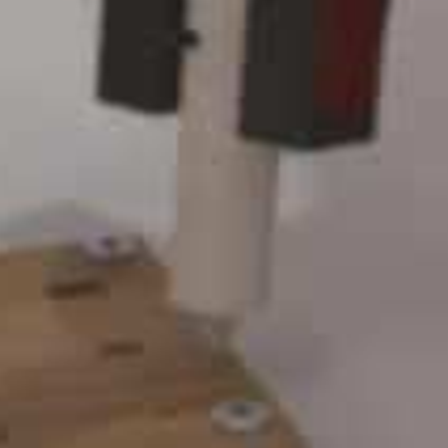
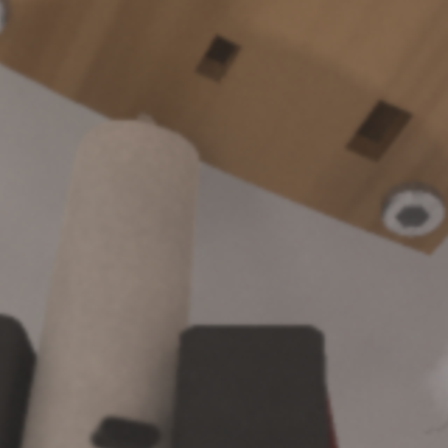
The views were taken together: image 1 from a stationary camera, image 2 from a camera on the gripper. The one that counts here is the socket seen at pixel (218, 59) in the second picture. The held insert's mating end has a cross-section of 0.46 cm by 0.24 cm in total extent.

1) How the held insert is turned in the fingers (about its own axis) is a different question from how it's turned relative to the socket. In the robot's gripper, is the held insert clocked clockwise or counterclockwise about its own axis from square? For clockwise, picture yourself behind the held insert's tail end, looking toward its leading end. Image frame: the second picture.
clockwise

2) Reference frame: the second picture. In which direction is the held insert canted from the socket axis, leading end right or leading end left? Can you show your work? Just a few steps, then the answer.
Leading end at (142, 120)
30 mm back along its center line: (105, 406)
If it were straight, that would be at (54, 368)
The difference has a component of 59.6 px right
At about 14.09 px/mm, that's 59.6 / 14.09 = 4.2 mm
Its tail end leans asin(4.2 / 30) = 8° that way, so its leading end points left
Final answer: left

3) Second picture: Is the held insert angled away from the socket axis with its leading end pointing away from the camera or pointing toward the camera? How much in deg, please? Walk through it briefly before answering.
Leading end at (142, 120)
30 mm back along its center line: (105, 406)
If it were straight, that would be at (54, 368)
The difference has a component of 26.8 px away from the camera
At about 7.16 px/mm, that's 26.8 / 7.16 = 3.7 mm
Its tail end leans asin(3.7 / 30) = 7° that way, so its leading end points toward the camera
Final answer: toward, 7°

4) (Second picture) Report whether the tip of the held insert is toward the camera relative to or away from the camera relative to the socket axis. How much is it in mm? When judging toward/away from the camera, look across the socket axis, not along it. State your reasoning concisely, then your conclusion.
The second picture: leading end at (142, 120), socket at (218, 59)
The first picture: leading end at (215, 347), socket at (121, 348)
Let g be the gap along the axis, d the offset away from the second picture's camera, and s the offset to the right in the second picture
s ≈ -4.9 mm
In the second picture it looks 7.5 mm out along the axis: 0.58 g + 0.81 d + 0.04 s = 7.5
In the first picture it looks 0.4 mm out along the axis: 0.9 g + 0.21 d + 0.38 s = 0.4
Solving: g = 0.4 mm, d = 9.2 mm
Final answer: away, 9.2 mm
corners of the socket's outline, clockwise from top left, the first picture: (97, 346), (137, 341), (145, 351), (104, 356)
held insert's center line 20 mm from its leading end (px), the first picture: (227, 172)
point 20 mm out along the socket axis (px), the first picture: (125, 183)
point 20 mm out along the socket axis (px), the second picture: (177, 211)
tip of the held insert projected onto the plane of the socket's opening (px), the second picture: (143, 118)
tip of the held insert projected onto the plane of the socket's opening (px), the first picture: (215, 350)

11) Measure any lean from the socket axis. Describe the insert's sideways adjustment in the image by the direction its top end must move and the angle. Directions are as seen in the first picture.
Left, 2°

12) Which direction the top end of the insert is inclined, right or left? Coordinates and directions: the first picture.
It is inclined to the right.
